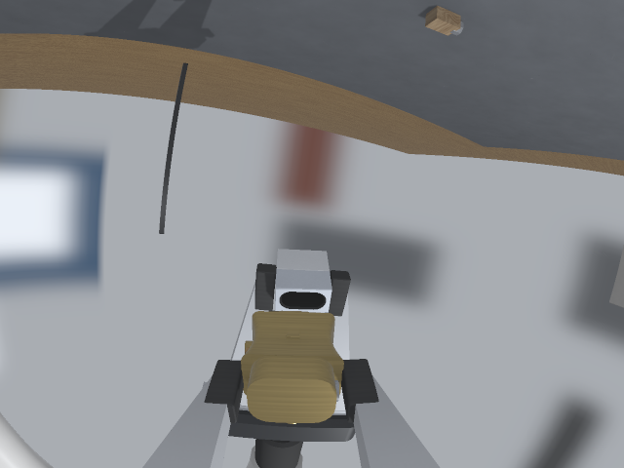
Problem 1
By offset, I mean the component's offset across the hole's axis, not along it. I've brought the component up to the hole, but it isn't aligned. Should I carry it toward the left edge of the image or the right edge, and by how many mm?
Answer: The right edge, 5 mm

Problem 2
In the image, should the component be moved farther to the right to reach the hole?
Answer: Yes

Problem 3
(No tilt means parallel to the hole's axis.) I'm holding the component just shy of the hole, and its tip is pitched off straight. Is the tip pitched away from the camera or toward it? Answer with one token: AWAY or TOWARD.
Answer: AWAY

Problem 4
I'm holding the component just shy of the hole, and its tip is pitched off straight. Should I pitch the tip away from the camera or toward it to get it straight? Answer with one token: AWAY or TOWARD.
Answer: TOWARD

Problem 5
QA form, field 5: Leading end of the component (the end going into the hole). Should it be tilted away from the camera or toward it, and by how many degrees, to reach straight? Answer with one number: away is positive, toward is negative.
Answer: -16°
